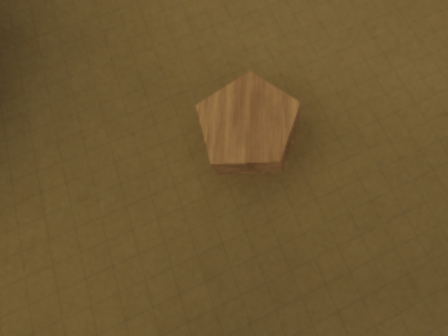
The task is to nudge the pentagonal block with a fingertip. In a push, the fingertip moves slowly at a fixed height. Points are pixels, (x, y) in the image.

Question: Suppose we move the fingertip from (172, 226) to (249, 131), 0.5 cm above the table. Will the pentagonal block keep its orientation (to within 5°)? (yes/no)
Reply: yes
